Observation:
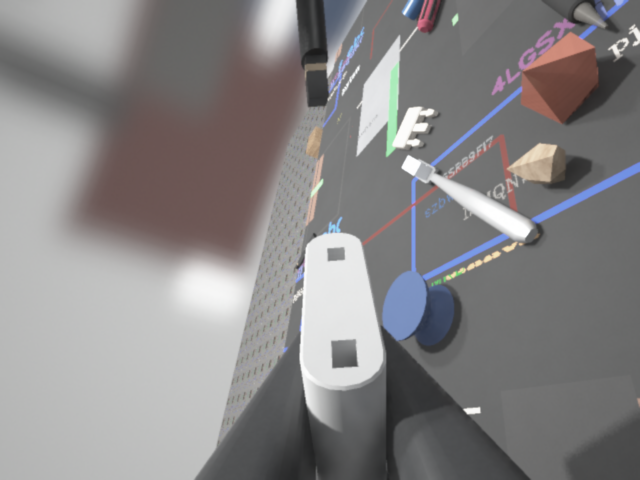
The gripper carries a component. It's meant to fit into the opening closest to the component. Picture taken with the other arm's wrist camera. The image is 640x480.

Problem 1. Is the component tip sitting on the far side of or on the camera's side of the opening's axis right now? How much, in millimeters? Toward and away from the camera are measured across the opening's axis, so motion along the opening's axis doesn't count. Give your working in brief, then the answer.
Tip at (318, 102), opening at (336, 253)
Gap along the axis ≈ 31.4 mm
Pushed straight in, it lands at (330, 251)
Its miss has a component of 3.1 px away from the camera
Scale that way ≈ 2.3 px/mm
Offset = 3.1 / 2.3 = 1.3 mm
Answer: far side, 1.3 mm
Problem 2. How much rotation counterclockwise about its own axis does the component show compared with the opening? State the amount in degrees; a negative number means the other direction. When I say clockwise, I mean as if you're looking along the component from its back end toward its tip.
6
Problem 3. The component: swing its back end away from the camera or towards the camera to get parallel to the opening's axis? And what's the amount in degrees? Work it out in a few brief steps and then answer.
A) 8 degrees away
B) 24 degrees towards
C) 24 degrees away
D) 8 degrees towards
If it were straight, the component would be seen about 82° from end-on
It's seen about 106° from end-on
Its back end leans 106 - 82 = 24° away from the camera, so its tip points towards the camera
Answer: B
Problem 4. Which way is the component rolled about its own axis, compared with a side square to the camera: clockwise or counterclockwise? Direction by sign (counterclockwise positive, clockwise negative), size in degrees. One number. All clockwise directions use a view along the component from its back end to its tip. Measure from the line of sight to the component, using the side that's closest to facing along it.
5
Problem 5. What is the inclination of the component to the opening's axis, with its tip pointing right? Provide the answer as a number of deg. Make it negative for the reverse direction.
0
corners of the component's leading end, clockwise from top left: (308, 98), (329, 97), (326, 106), (307, 107)
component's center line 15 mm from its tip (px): (310, 17)
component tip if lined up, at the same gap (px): (324, 103)
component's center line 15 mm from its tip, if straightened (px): (310, 6)
